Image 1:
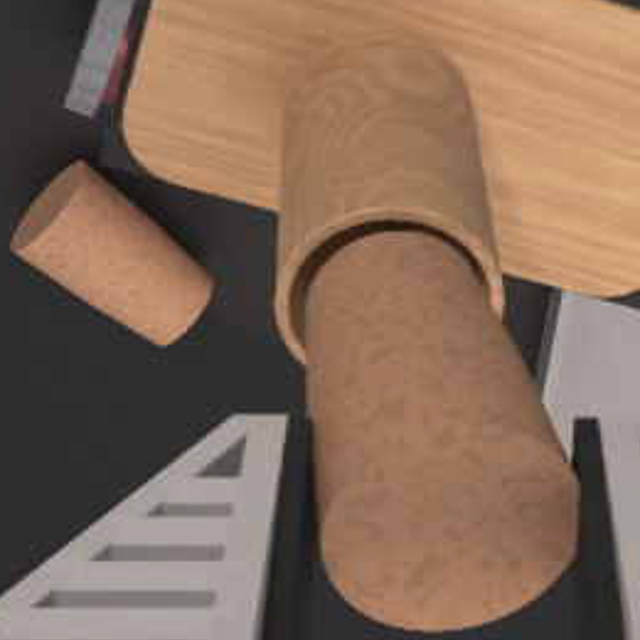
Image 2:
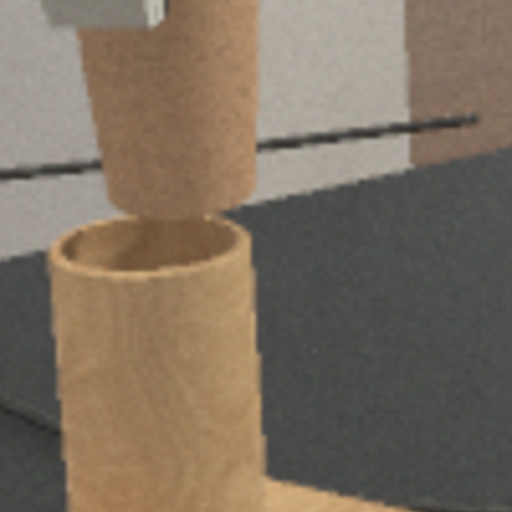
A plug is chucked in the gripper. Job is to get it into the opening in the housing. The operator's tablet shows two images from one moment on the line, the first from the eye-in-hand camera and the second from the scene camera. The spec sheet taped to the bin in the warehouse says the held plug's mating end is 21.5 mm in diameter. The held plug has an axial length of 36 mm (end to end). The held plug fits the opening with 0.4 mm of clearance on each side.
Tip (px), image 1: [392, 307]
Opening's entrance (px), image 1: [390, 307]
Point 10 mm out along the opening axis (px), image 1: [393, 361]
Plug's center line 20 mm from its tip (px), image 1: [424, 421]
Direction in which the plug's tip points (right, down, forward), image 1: [-0.17, -0.55, 0.81]
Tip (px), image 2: [181, 189]
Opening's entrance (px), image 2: [149, 242]
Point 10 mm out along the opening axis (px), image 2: [143, 165]
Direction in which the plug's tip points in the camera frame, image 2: [0.07, 0.91, 0.40]
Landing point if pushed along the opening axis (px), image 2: [185, 244]
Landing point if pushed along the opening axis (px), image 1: [390, 270]
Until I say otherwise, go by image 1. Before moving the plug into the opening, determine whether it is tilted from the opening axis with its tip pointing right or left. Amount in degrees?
6° left
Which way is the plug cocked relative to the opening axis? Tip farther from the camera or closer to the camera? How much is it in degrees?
1° farther
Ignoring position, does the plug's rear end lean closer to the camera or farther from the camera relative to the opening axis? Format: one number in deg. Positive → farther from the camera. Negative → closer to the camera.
-1
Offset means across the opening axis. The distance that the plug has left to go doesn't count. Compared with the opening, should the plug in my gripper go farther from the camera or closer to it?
It should go farther from the camera.
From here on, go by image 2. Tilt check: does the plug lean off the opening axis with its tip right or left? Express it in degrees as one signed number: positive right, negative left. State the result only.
+1
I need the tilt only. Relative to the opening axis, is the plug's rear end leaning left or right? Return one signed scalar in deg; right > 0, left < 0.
-1
